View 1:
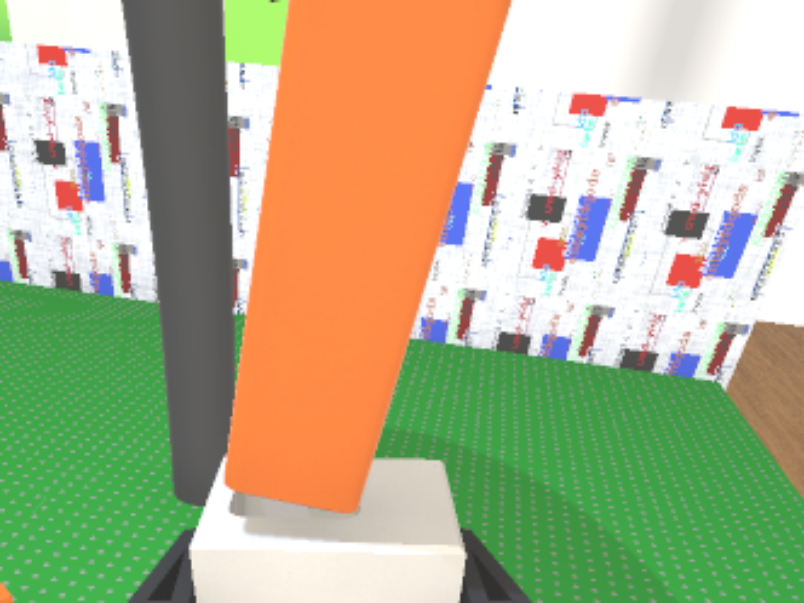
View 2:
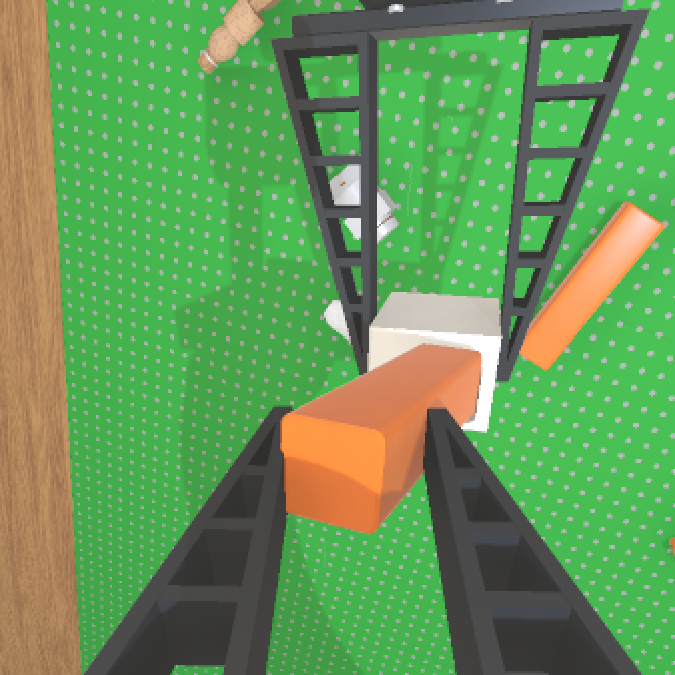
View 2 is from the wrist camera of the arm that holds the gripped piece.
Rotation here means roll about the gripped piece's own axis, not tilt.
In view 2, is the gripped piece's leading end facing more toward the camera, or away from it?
Away
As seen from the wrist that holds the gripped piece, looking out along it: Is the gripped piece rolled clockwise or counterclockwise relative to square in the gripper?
Clockwise
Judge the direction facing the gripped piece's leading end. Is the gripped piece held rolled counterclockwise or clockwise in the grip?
Counterclockwise
